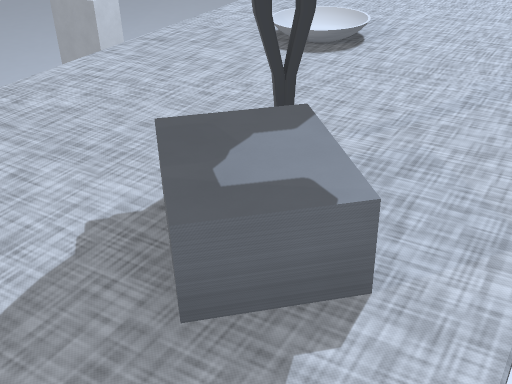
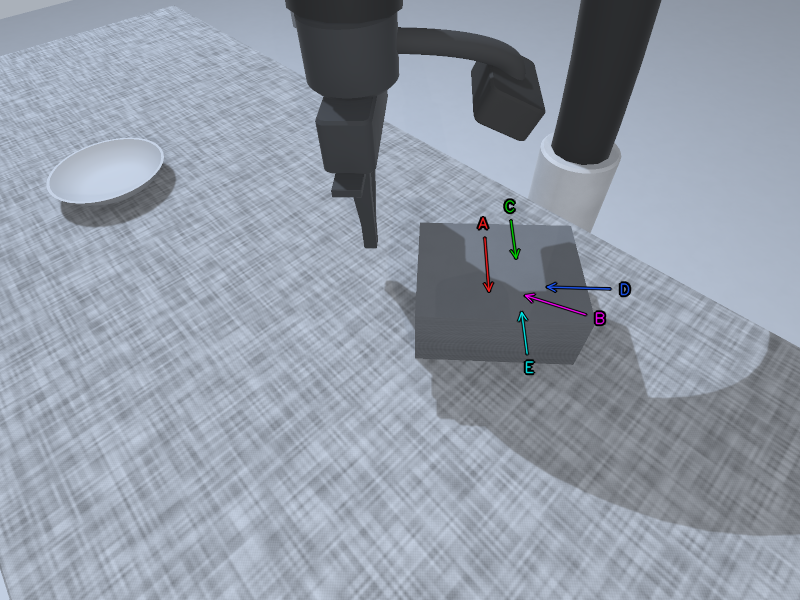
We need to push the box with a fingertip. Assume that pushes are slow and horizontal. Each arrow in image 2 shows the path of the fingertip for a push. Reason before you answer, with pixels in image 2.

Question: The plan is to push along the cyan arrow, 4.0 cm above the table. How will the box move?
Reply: Center of mass: (494, 291)
Path: (527, 353) to (521, 312)
Looking along the push, its line passes 1.8 cm right of the center of mass.
Pushing on the right turns it counterclockwise.
Answer: It slides, and turns counterclockwise by about 10° (seen from above).
